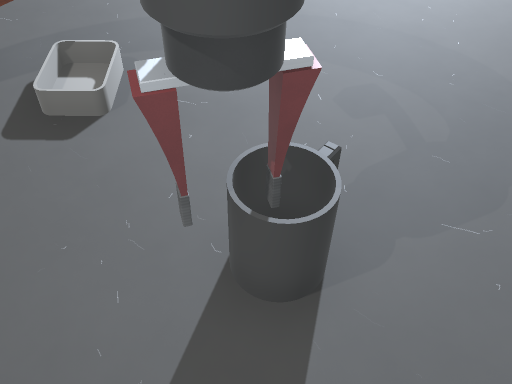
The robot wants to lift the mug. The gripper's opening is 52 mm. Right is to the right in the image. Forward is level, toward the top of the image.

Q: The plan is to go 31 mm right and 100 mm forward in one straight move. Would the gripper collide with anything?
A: Yes
